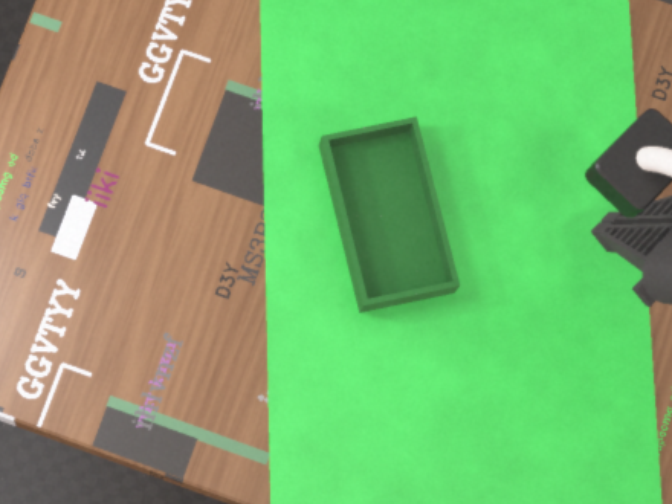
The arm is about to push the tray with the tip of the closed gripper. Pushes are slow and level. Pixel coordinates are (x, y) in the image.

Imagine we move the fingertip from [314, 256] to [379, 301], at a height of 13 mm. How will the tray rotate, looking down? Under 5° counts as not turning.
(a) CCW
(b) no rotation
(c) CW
a
